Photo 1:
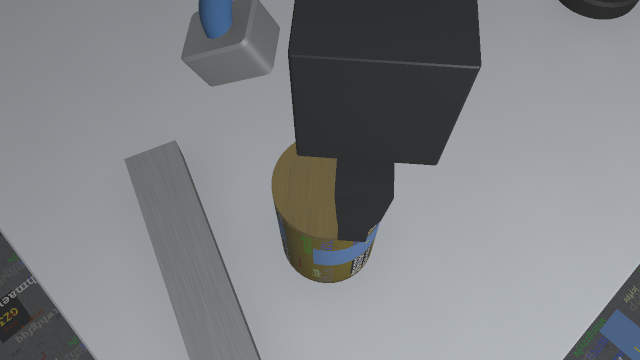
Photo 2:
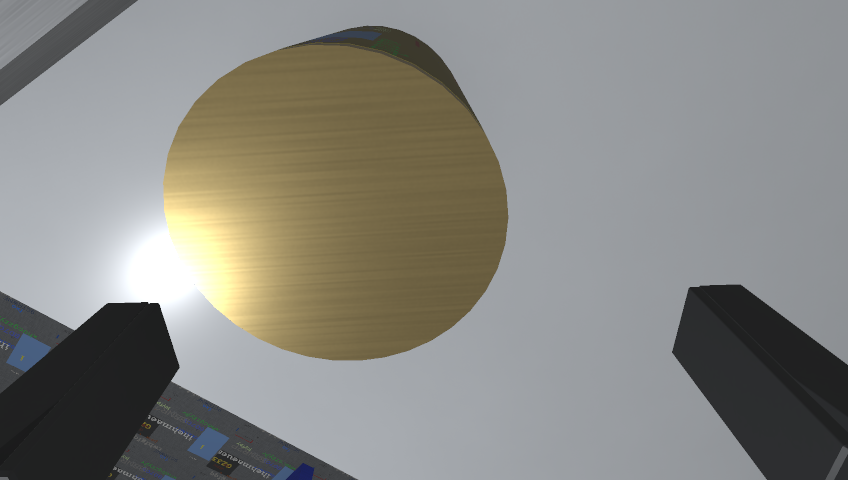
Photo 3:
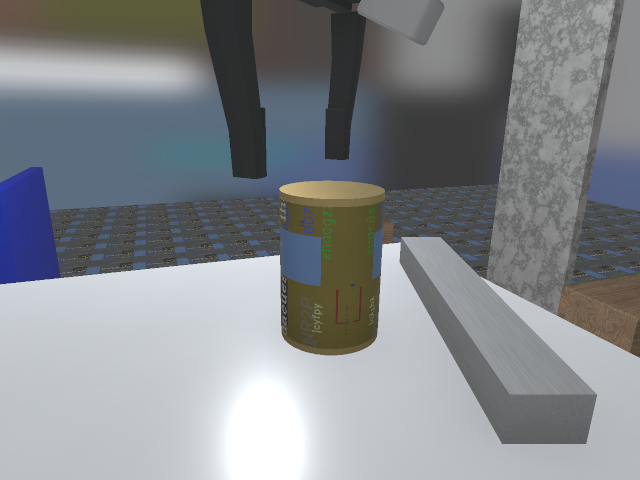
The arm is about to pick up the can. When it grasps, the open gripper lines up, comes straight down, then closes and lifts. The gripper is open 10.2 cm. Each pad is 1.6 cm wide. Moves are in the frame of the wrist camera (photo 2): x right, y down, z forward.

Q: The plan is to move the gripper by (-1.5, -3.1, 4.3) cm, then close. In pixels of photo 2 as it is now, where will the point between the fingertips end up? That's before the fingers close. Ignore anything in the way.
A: (372, 193)

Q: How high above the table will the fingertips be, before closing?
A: 7.4 cm

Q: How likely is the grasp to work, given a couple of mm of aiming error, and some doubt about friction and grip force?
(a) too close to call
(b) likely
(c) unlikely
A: b
